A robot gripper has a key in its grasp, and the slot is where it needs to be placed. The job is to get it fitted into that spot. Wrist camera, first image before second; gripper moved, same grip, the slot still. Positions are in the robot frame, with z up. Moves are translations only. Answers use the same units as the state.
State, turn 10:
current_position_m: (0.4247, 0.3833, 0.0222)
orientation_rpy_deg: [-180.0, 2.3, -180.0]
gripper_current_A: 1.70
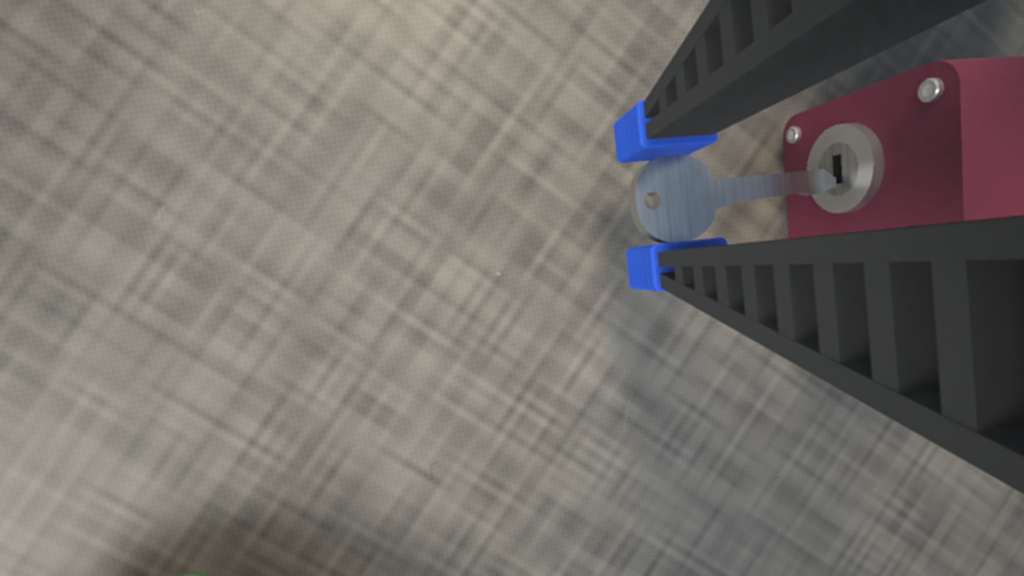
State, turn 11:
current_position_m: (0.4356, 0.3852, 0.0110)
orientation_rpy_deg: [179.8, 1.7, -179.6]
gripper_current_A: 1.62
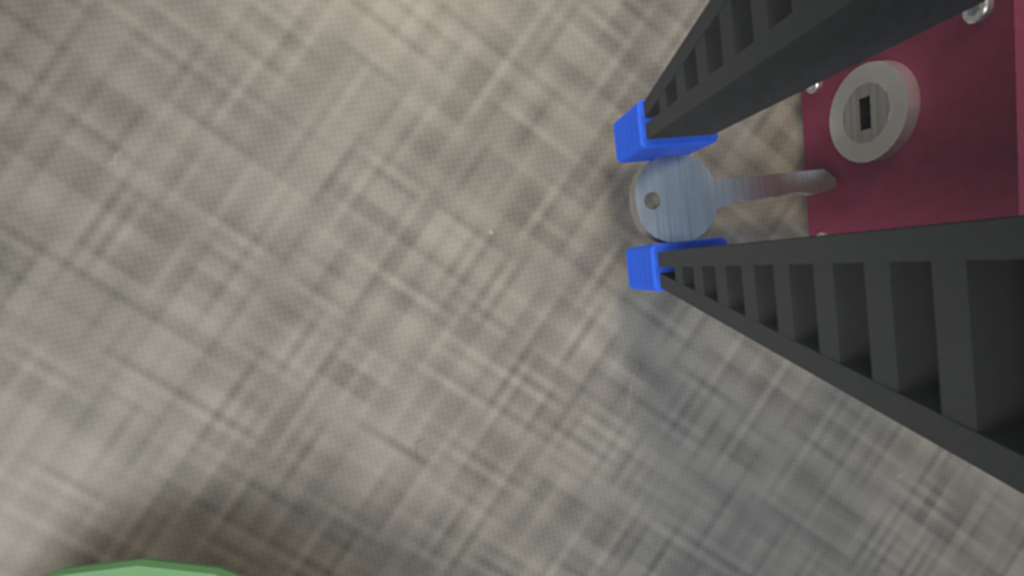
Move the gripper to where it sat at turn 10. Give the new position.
(0.4247, 0.3833, 0.0222)
